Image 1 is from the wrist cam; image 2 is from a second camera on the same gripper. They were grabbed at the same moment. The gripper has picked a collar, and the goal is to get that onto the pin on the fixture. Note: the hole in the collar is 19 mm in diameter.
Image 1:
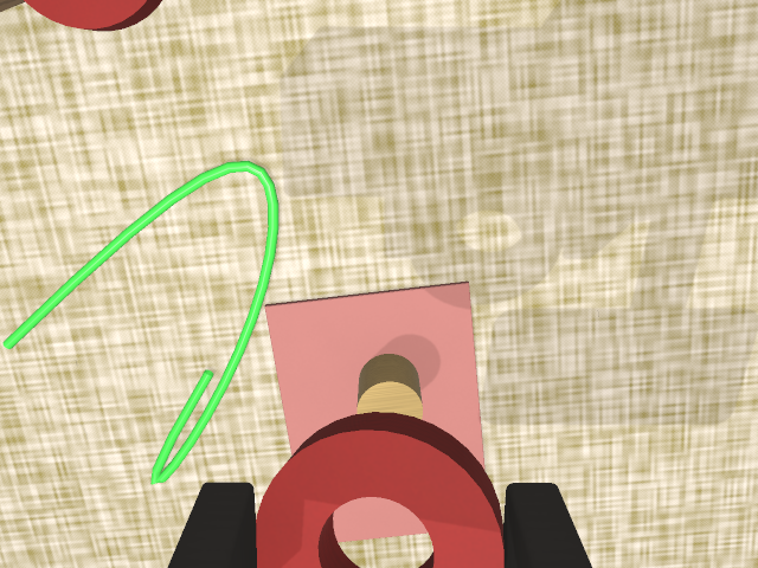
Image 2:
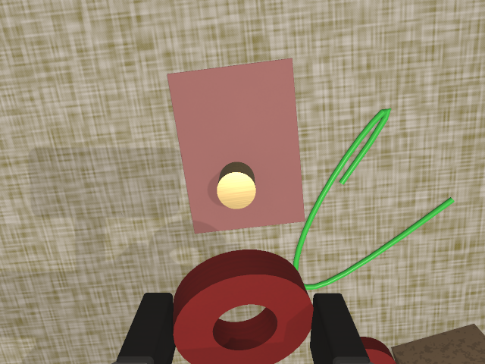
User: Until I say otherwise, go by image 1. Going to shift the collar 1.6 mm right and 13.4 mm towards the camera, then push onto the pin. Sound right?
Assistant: No. That move goes the wrong way. Tilt the collar's tail end 9° right and 12° away from the camera, pivoting on its leading end. Move the collar 1.6 mm right and 13.4 mm away from the camera. Then slide it straight on.
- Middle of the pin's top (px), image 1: (389, 411)
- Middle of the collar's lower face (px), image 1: (385, 524)
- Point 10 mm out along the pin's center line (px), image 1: (390, 430)
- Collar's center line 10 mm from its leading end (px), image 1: (375, 552)
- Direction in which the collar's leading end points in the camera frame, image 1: [0.16, -0.10, 0.98]
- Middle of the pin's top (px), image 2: (236, 190)
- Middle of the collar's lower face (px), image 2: (239, 300)
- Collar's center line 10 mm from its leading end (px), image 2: (245, 326)
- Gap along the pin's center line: 66.6 mm
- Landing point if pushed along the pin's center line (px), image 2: (240, 217)
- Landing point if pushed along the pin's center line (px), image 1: (383, 367)

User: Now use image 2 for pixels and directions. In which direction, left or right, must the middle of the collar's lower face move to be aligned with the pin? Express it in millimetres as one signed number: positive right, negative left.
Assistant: -2.3

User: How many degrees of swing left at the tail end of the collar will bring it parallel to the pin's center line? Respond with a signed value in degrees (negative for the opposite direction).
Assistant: 10

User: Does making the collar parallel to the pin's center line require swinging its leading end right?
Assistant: Yes
